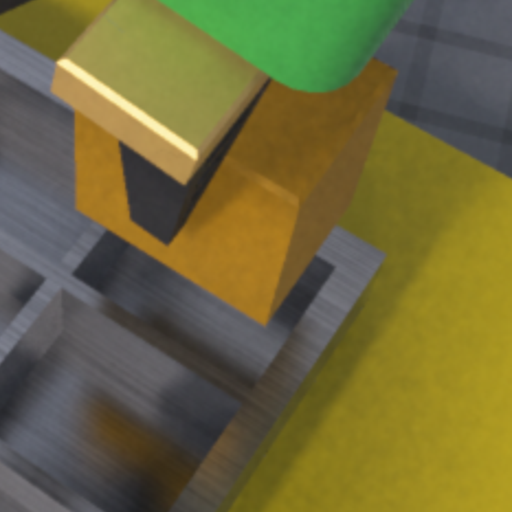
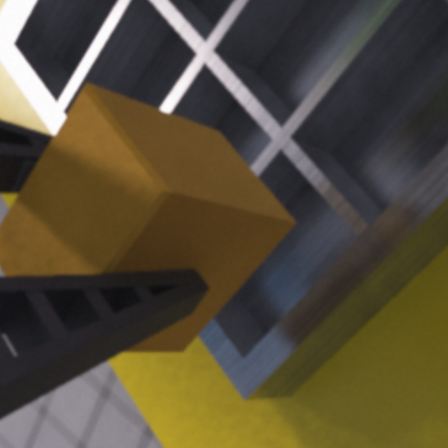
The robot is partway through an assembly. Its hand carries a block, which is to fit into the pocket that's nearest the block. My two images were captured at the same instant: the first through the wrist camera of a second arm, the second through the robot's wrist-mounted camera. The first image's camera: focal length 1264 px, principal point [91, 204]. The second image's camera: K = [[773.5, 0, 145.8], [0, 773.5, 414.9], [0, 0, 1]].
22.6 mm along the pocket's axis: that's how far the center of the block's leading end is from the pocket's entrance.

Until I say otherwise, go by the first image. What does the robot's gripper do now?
It's lined up and straight, so push it straight in.
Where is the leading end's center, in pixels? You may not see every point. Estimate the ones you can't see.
[213, 209]
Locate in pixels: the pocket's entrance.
[203, 270]
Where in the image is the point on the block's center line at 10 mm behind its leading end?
[218, 178]
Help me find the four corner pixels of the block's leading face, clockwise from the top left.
[168, 107], [342, 207], [262, 321], [83, 210]
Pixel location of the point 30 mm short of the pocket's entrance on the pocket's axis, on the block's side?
[217, 187]
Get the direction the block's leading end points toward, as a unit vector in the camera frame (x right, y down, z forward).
[0.00, 0.49, 0.87]
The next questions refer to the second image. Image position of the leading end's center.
[203, 245]
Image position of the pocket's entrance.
[261, 256]
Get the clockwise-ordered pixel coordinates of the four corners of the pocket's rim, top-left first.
[280, 148], [359, 237], [243, 359], [179, 272]
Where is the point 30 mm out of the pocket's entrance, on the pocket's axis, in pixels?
[180, 241]
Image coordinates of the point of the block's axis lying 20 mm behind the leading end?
[139, 234]
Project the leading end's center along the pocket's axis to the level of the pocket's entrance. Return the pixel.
[261, 256]
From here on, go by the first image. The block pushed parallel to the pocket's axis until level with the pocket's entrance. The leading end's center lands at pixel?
[203, 270]
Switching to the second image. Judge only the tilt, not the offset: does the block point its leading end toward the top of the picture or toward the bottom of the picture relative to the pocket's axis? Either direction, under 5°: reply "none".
none
